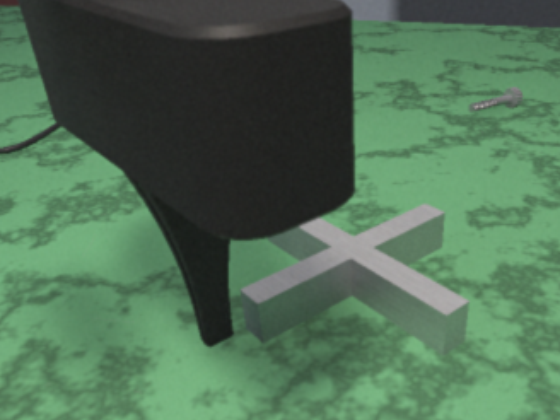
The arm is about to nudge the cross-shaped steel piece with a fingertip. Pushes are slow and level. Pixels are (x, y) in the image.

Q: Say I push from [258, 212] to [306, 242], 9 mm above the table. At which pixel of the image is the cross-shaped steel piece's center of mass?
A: [352, 266]

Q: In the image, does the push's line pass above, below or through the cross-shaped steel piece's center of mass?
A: Through it

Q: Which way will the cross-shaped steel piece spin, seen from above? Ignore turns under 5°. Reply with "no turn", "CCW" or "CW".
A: no turn
